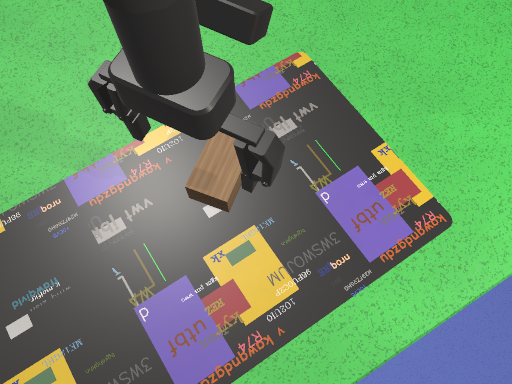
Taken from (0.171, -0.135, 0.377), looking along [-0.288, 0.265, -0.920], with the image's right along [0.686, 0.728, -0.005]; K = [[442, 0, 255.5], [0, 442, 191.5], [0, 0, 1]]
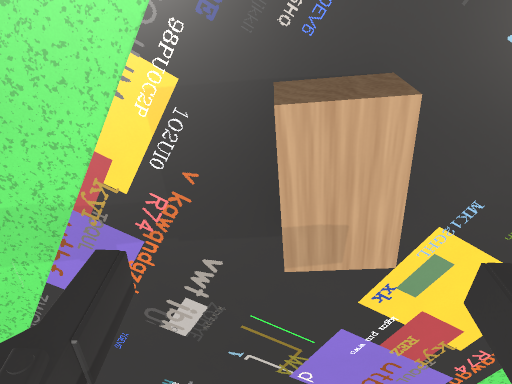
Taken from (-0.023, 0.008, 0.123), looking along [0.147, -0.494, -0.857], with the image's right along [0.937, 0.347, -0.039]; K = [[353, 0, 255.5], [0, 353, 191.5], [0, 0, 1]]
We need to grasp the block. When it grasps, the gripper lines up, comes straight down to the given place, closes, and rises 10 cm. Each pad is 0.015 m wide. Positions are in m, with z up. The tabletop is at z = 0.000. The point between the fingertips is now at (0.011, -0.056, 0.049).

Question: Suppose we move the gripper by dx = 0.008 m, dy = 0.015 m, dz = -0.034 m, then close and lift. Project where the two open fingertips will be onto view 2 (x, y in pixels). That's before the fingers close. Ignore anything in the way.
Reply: (193, 180) and (470, 187)

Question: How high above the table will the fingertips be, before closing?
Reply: 0.015 m

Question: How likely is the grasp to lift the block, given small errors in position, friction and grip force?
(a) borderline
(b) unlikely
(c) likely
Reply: c

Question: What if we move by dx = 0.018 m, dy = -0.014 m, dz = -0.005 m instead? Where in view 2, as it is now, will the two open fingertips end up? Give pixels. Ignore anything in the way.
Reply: (182, 305) and (482, 317)
